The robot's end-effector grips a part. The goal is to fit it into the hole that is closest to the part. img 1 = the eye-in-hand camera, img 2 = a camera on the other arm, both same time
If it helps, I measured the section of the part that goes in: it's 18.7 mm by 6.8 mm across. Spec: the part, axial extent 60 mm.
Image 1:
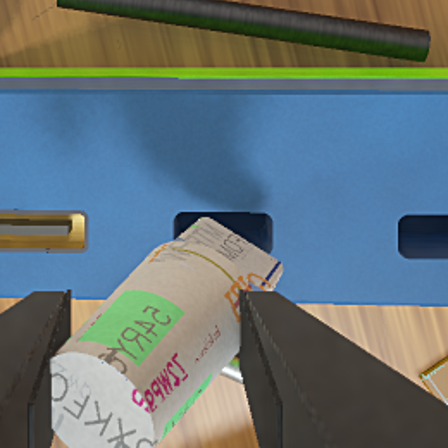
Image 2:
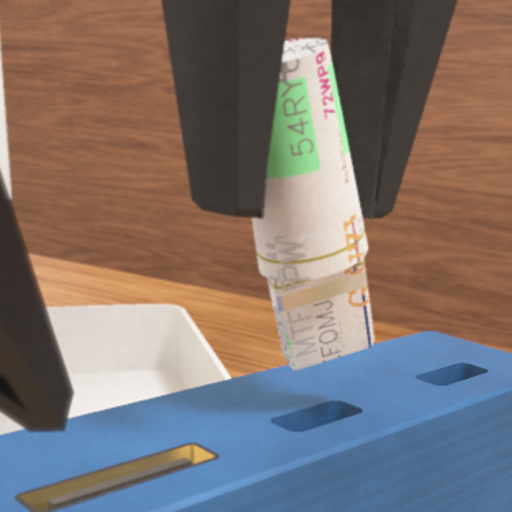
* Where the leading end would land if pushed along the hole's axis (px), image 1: (234, 234)
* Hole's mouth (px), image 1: (223, 234)

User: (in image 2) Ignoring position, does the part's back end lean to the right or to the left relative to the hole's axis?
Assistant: Left

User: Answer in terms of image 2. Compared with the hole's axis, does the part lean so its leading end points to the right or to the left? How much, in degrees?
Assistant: 10.7 degrees right

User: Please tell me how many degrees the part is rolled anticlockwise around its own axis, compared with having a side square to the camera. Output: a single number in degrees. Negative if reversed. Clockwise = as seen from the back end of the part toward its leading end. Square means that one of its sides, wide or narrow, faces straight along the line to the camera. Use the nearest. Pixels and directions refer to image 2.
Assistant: 13.8
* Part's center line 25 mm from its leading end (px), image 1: (192, 302)
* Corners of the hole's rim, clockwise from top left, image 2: (265, 420), (337, 398), (367, 410), (295, 434)
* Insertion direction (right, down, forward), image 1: [0.06, -0.01, 1.00]
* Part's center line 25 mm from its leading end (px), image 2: (311, 243)

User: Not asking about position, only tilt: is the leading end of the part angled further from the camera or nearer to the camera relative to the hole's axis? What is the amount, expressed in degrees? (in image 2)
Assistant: 16.9 degrees further

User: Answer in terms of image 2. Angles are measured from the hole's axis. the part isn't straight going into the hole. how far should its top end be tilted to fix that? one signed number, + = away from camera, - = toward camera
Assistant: +16.9°
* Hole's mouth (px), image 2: (317, 415)

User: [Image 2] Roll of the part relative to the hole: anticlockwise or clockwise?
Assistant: Clockwise

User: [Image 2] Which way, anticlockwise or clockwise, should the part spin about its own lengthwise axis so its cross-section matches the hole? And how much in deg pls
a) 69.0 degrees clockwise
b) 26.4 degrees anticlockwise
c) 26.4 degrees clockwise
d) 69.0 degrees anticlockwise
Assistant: b
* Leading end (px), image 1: (237, 252)

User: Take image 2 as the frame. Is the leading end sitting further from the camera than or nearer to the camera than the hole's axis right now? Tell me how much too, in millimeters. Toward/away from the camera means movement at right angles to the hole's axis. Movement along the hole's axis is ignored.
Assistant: 2 mm further

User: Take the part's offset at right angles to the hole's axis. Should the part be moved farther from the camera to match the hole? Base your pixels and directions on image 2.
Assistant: No
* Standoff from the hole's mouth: 14 mm
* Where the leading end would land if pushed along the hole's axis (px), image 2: (326, 412)

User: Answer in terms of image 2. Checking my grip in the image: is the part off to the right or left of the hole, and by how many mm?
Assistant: Right, 2 mm

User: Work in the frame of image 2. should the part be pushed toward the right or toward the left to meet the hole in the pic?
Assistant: toward the left
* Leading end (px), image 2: (329, 351)
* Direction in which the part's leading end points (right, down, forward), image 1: [0.39, -0.07, 0.92]
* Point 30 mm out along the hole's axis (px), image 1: (226, 278)

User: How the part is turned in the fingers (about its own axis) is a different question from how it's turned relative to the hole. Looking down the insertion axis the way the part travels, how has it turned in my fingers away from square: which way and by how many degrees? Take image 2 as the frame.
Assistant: Clockwise, 25.3 degrees

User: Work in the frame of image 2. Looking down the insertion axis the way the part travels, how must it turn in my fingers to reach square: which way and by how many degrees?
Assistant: Counterclockwise, 25.3 degrees

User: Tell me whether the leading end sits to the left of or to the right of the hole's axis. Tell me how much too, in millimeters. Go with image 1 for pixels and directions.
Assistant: 2 mm right

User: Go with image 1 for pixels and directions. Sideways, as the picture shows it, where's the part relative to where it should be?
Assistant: Too far right
